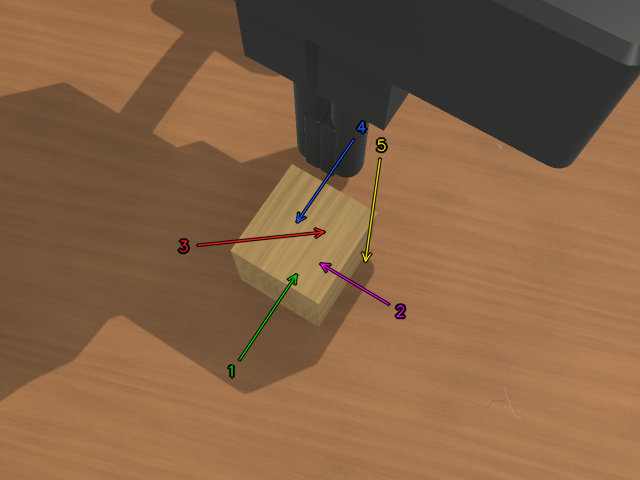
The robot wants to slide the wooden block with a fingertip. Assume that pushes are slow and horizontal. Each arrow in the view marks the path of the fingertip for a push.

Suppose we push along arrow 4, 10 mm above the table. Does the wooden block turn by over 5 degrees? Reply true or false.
true
